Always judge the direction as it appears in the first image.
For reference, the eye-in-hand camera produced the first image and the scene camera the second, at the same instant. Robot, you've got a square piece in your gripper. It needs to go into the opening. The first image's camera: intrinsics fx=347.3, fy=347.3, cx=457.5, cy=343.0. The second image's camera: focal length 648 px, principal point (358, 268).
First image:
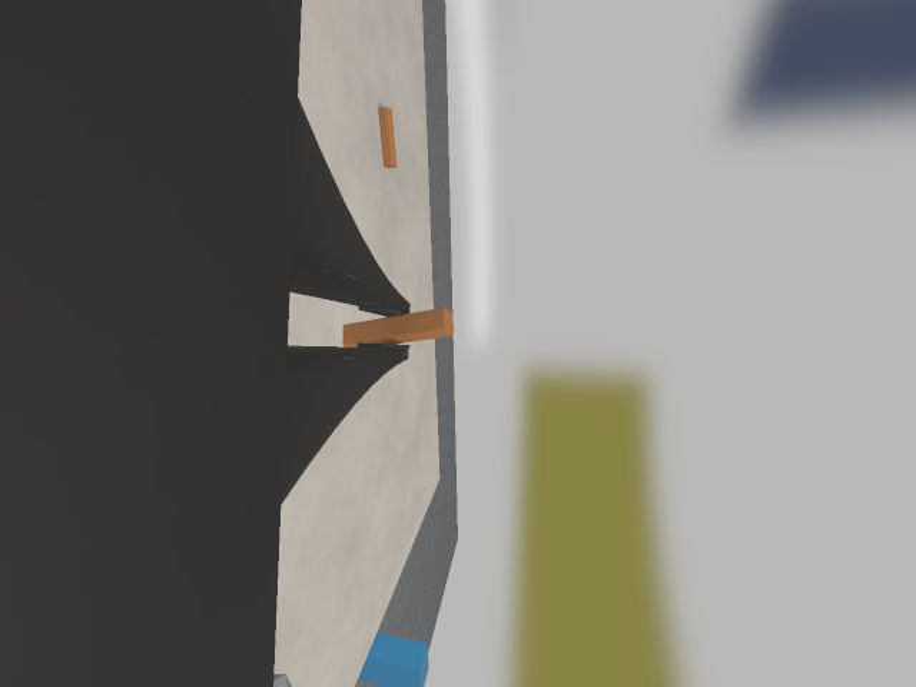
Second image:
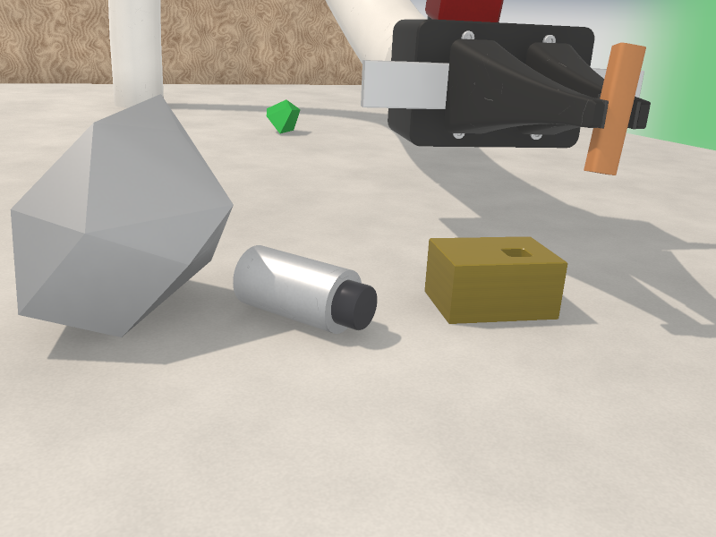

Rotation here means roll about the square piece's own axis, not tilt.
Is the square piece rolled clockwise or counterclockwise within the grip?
Clockwise
